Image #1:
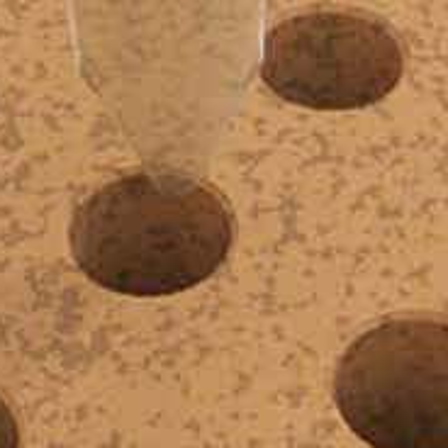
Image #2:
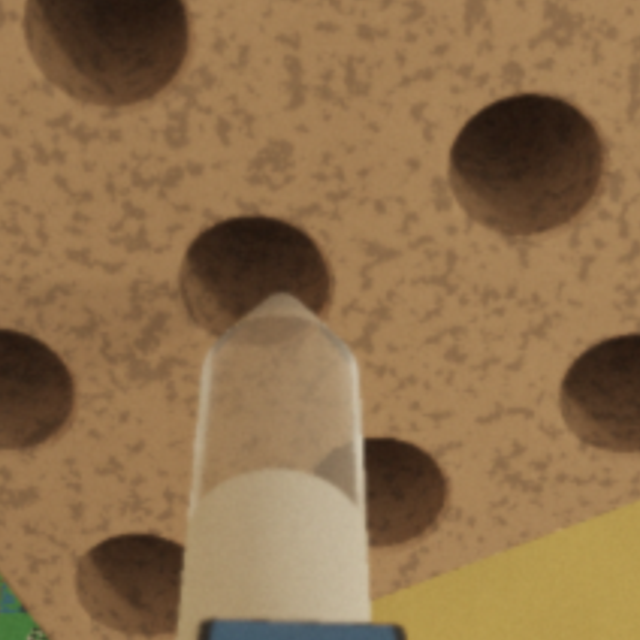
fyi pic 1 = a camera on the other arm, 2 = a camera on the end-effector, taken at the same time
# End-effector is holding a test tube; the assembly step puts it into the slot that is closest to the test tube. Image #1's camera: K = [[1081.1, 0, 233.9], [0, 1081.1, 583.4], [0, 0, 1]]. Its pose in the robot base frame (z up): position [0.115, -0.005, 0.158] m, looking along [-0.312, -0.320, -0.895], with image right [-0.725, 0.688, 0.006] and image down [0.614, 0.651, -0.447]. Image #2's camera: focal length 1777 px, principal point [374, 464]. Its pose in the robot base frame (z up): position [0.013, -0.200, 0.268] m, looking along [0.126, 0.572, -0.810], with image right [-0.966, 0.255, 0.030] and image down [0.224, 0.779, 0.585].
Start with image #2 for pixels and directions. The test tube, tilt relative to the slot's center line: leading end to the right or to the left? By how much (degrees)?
0 deg
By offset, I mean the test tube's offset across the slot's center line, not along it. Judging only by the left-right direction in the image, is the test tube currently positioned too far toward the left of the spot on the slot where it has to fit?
No
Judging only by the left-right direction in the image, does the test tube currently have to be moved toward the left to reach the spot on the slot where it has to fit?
Yes
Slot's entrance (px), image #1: [149, 228]
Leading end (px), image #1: [176, 181]
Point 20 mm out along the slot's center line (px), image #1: [137, 91]
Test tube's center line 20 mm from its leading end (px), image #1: [168, 31]
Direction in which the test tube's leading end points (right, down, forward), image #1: [-0.01, 0.45, 0.89]
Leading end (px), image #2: [281, 309]
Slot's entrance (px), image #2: [253, 285]
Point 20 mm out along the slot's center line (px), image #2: [249, 364]
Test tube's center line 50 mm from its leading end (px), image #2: [276, 541]
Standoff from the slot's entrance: 6.0 mm
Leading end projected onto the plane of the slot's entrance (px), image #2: [282, 286]
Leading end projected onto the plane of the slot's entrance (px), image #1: [178, 218]
